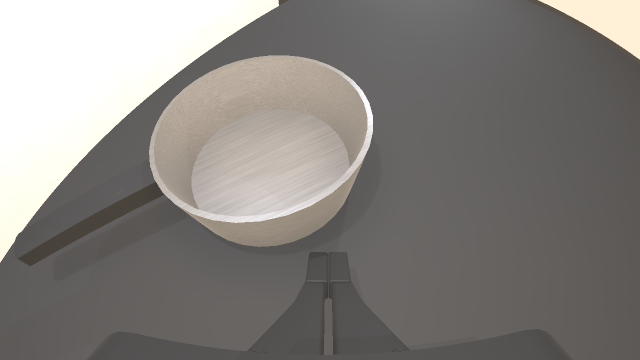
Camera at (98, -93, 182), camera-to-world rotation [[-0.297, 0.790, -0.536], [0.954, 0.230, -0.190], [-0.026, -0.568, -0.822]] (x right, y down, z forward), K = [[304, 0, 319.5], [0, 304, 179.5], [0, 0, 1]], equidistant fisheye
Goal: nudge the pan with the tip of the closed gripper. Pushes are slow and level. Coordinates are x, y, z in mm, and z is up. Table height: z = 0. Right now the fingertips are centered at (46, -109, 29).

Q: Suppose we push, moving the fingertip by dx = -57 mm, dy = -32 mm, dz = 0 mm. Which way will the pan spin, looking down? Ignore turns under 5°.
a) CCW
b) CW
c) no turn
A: a
